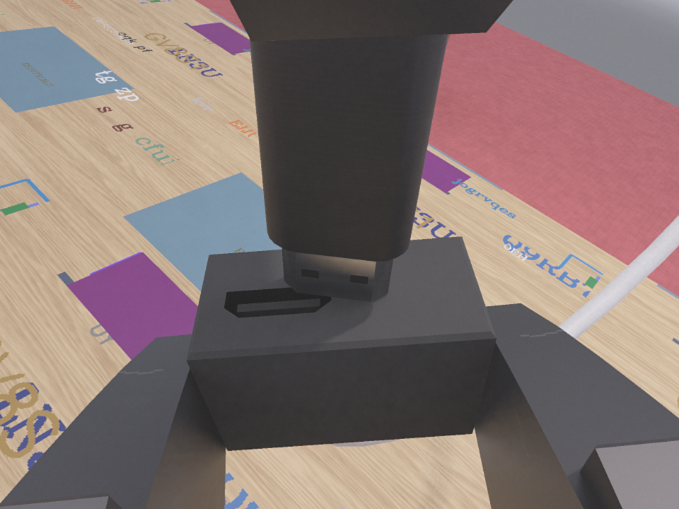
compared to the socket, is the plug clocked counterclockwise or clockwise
clockwise

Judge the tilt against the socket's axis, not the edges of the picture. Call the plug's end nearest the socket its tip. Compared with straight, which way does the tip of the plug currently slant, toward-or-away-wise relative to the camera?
Away from the camera

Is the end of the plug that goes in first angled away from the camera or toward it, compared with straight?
away

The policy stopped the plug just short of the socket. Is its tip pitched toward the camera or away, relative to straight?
Its tip is pitched away from the camera.

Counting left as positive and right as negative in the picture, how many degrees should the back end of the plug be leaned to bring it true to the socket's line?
4.9°

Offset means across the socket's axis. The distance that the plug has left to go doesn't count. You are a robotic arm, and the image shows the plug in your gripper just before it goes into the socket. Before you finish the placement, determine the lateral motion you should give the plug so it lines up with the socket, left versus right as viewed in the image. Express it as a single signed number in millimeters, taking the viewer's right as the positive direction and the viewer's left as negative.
-8.0 mm

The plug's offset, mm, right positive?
8.0 mm
